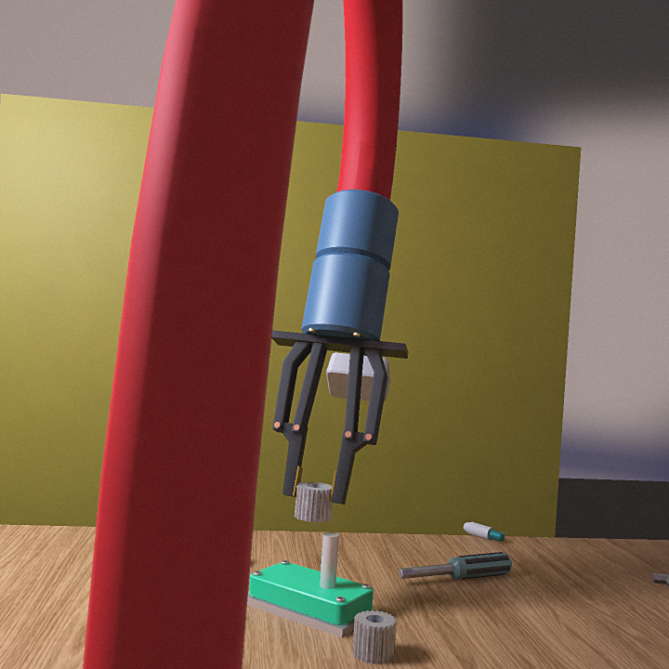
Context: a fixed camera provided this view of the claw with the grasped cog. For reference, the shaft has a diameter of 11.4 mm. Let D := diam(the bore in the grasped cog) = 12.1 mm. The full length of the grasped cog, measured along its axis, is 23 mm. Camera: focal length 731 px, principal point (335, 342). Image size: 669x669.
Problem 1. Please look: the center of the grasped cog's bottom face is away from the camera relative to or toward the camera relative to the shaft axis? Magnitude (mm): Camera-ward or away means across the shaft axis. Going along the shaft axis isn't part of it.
Can't tell exactly from this view: somewhere between 4.0 mm away and 15.0 mm away. A closer look or another angle would help.
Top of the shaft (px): (330, 534)
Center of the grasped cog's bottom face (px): (312, 517)
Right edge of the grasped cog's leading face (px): (328, 518)
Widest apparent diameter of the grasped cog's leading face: 33 px
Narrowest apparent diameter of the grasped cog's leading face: 9 px
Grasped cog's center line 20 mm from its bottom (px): (315, 490)
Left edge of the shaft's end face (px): (323, 534)
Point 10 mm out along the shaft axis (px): (331, 520)
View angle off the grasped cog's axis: 75 deg
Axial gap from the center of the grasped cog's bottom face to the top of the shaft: 9.1 mm
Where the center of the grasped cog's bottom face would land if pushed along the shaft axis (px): (311, 529)
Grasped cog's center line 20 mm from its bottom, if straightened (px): (314, 489)
